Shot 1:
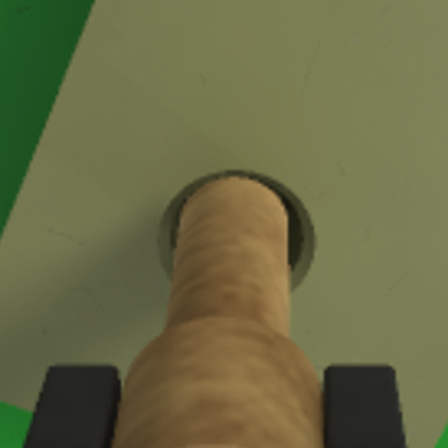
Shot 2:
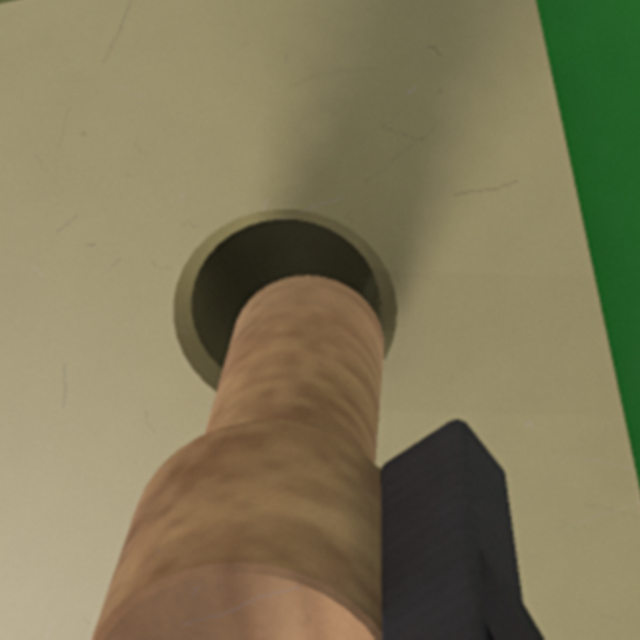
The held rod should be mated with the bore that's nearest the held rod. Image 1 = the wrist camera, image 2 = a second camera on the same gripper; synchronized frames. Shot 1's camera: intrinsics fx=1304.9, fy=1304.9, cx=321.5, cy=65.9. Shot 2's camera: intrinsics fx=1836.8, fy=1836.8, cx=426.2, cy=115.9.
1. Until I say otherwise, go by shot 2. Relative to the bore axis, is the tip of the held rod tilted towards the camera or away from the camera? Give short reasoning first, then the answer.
If it were straight, the held rod would be seen about 25° from end-on
It's seen about 23° from end-on
Its tail end leans 25 - 23 = 2° towards the camera, so its tip points away from the camera
So: Away
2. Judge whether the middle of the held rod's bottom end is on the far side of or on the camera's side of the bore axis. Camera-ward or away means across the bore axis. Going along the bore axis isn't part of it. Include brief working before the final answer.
Shot 2: tip at (309, 341), bore at (285, 313)
Shot 1: tip at (234, 220), bore at (236, 243)
Let g be the gap along the axis, d the offset away from shot 2's camera, and s the offset to the right in shot 2
s ≈ 2.9 mm
In shot 2 it looks 2.8 mm out along the axis: 0.42 g + 0.91 d - 0.02 s = 2.8
In shot 1 it looks -3.3 mm out along the axis: 0.44 g - 0.72 d - 0.54 s = -3.3
Solving: g = 0.7 mm, d = 2.8 mm
So: Far side
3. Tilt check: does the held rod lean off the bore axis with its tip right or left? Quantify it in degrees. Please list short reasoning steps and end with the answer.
Tip at (309, 341)
50 mm back along its center line: (267, 575)
If it were straight, that would be at (290, 601)
The difference has a component of 25.8 px left
At about 12.1 px/mm, that's 25.8 / 12.1 = 2.1 mm
Its tail end leans asin(2.1 / 50) = 2° that way, so its tip points right
So: Right, 2 deg
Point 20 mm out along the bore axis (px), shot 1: (231, 306)
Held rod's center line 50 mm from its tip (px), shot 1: (220, 424)
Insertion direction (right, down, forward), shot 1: [-0.03, -0.31, 0.95]
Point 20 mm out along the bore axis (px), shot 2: (276, 398)
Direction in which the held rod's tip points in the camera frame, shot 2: [0.01, -0.27, 0.96]
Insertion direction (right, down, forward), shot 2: [-0.03, -0.31, 0.95]
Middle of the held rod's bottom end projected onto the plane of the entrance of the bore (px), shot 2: (309, 339)
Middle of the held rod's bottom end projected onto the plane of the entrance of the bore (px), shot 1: (234, 219)
